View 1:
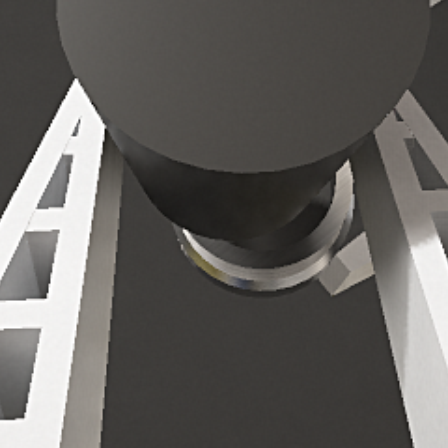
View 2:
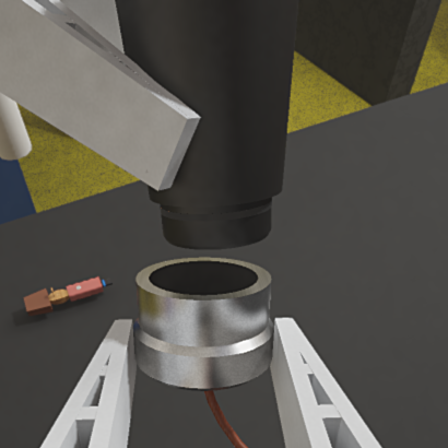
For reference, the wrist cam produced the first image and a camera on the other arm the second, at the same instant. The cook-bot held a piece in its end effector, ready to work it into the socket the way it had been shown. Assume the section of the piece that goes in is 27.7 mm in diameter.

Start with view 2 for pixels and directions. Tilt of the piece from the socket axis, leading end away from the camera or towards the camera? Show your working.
If it were straight, the piece would be seen about 77° from end-on
It's seen about 75° from end-on
Its tail end leans 77 - 75 = 2° towards the camera, so its leading end points away from the camera
=> Away

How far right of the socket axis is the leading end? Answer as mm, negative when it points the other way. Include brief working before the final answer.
Leading end at (216, 234), socket at (203, 276)
Gap along the axis ≈ 9.6 mm
Pushed straight in, it lands at (216, 270)
Its miss has a component of 13.2 px right
Scale that way ≈ 3.83 px/mm
Offset = 13.2 / 3.83 = 3.4 mm
=> +3.4

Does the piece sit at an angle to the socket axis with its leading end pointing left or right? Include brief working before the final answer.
Leading end at (216, 234)
50 mm back along its center line: (206, 4)
If it were straight, that would be at (219, 4)
The difference has a component of 13.1 px left
At about 4.68 px/mm, that's 13.1 / 4.68 = 2.8 mm
Its tail end leans asin(2.8 / 50) = 3° that way, so its leading end points right
=> Right

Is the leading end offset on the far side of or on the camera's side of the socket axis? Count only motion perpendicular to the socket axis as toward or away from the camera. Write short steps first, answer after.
View 2: leading end at (216, 234), socket at (203, 276)
View 1: leading end at (228, 160), socket at (261, 176)
Let g be the gap along the axis, d the offset away from view 2's camera, and s the offset to the right in view 2
s ≈ 3.5 mm
In view 2 it looks 10.6 mm out along the axis: 0.95 g + 0.31 d = 10.6
In view 1 it looks -5.9 mm across the axis (right is positive): -0.79 d - 0.61 s = -5.9
Solving: g = 9.6 mm, d = 4.8 mm
=> Far side
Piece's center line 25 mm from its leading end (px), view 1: (232, 113)
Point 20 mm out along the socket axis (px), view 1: (262, 141)
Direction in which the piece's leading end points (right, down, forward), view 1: [-0.02, 0.40, 0.92]
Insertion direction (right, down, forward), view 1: [0.04, 0.43, 0.90]
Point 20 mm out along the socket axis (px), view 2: (203, 196)
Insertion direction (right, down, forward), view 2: [0.01, 0.91, 0.41]
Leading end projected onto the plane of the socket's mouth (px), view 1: (230, 176)
